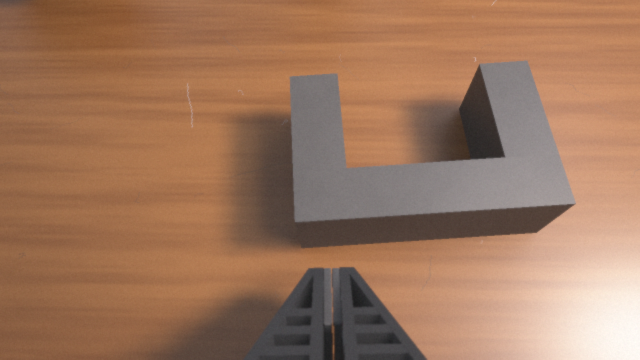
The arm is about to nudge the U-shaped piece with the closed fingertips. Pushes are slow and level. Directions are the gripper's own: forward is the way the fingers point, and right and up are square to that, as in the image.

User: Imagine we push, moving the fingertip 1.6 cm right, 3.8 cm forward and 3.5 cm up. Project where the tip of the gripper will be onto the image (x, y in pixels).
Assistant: (372, 141)

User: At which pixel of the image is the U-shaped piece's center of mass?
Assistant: (416, 169)

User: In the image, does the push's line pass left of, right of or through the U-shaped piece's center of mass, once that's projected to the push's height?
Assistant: Left of it

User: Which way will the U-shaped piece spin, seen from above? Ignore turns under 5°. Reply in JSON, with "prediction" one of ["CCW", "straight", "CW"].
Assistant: {"prediction": "CW"}
